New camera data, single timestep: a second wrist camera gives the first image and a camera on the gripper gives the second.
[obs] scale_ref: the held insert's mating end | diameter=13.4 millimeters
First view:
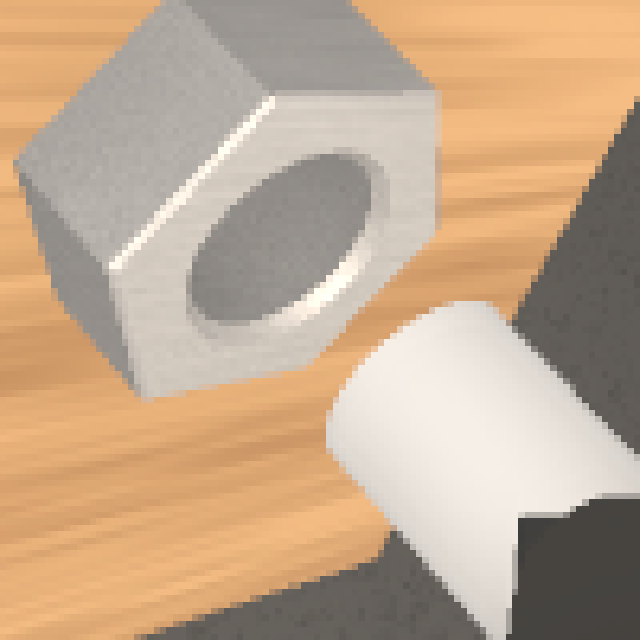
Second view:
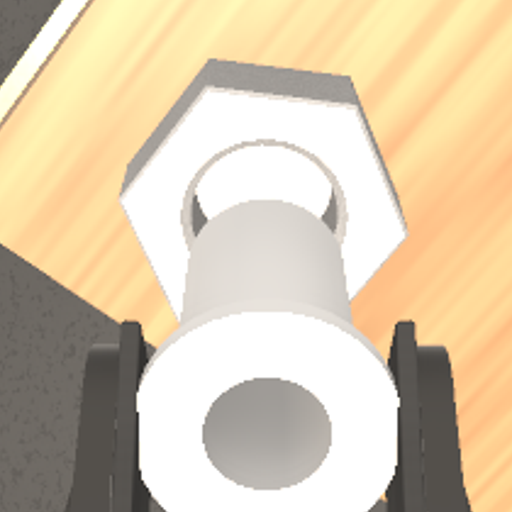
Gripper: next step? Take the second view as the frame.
It's lined up and straight, so push it straight in.
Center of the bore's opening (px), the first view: (291, 250)
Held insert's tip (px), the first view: (415, 383)
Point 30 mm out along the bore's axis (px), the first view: (593, 579)
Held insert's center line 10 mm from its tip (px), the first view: (517, 495)
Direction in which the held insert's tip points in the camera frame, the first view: [-0.65, -0.68, 0.34]
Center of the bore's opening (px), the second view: (264, 219)
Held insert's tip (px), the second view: (265, 272)
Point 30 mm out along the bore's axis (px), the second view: (266, 365)
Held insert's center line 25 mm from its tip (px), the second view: (267, 418)
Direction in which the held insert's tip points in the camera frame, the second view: [-0.01, -0.38, 0.93]
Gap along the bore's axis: 12.9 mm
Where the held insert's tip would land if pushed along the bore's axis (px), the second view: (264, 218)
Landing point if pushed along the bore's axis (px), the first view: (293, 249)
